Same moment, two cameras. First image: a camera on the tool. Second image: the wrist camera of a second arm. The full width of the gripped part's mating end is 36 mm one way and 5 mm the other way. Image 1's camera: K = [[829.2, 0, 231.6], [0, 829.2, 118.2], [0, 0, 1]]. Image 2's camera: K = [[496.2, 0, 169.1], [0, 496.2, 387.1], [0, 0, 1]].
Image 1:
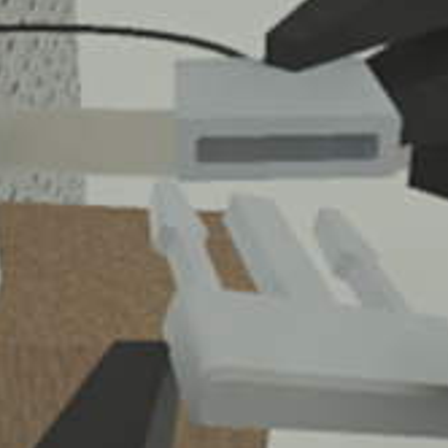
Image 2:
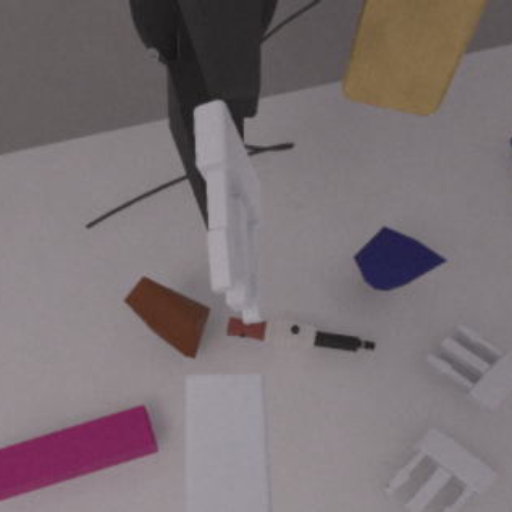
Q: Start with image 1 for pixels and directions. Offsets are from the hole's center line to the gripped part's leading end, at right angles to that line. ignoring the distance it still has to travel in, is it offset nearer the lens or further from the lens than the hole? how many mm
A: nearer the lens, 8 mm
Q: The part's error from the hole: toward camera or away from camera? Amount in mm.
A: Toward camera, 8 mm.
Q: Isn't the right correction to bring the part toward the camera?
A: No
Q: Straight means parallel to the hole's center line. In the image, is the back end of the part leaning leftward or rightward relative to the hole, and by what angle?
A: Rightward, 10°
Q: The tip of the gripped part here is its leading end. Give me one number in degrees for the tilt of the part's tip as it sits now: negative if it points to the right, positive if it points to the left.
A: +10°
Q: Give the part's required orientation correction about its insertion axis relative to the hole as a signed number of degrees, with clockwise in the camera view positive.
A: -18°
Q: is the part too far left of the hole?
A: yes
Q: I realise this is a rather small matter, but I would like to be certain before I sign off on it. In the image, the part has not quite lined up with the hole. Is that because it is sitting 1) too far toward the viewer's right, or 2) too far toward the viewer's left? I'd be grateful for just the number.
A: 2
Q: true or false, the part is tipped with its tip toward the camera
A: true
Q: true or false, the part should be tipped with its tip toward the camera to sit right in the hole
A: false
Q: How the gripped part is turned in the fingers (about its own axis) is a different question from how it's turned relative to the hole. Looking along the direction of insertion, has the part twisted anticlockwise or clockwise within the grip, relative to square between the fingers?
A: clockwise
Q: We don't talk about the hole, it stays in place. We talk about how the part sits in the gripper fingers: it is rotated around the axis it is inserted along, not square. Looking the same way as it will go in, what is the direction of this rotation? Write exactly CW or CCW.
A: CW
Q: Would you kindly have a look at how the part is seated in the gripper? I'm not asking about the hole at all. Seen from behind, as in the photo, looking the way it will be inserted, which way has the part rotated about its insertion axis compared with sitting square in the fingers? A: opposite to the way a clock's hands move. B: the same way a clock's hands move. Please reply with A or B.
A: B
